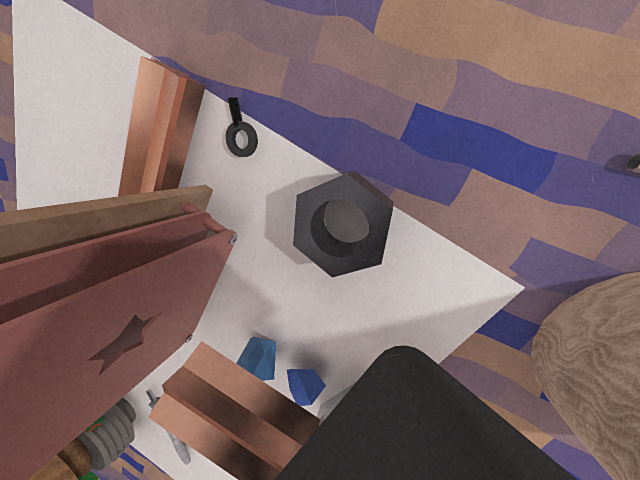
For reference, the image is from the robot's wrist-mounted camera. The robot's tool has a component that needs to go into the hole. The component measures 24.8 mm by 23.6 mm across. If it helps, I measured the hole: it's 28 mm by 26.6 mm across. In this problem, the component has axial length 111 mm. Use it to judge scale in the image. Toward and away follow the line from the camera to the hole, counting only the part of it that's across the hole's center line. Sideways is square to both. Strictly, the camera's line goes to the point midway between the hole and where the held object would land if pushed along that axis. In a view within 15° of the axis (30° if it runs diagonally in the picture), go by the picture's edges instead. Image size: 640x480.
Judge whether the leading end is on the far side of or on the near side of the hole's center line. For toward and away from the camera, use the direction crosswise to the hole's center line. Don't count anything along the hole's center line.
Near side

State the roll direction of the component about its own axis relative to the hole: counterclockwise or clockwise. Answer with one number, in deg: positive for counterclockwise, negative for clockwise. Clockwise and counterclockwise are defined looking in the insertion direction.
-23

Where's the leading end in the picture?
(181, 374)

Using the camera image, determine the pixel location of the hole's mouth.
(127, 340)

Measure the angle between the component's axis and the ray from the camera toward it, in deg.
78 degrees

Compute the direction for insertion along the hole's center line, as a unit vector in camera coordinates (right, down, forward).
[-0.82, -0.56, 0.08]

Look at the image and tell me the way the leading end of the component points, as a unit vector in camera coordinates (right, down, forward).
[-0.85, -0.52, 0.06]

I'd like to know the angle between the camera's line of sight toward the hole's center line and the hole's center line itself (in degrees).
68 degrees

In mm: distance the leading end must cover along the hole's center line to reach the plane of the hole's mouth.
26 mm

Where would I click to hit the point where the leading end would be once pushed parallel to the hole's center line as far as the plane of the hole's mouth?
(121, 328)
